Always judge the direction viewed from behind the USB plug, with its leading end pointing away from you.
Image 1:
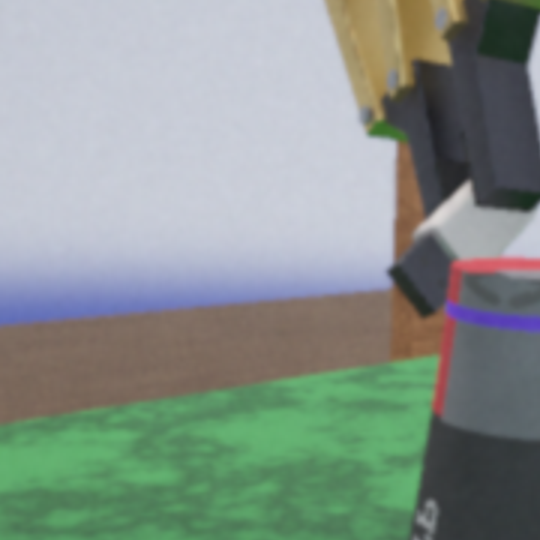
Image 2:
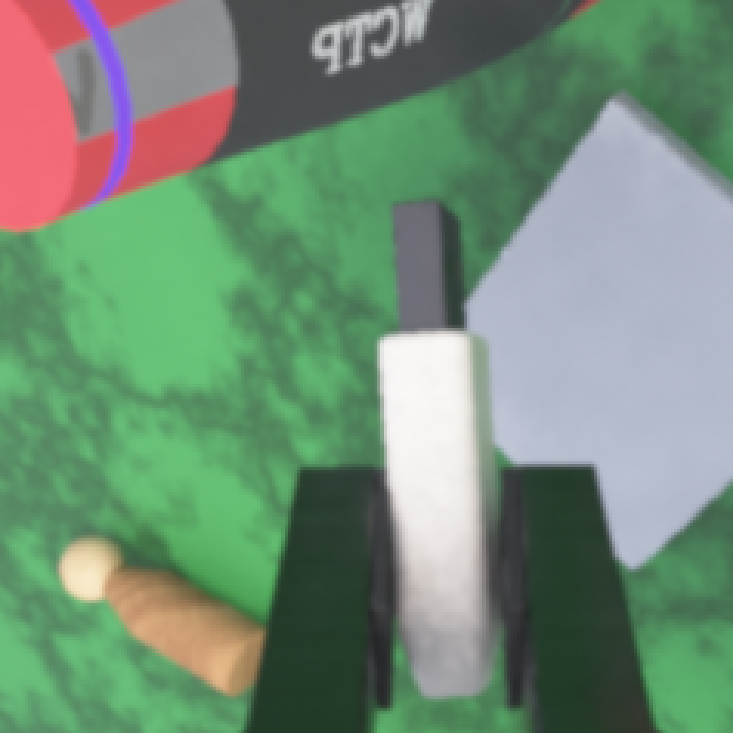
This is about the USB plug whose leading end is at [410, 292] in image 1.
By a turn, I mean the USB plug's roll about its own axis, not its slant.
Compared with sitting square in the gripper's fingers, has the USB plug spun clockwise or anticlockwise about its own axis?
anticlockwise
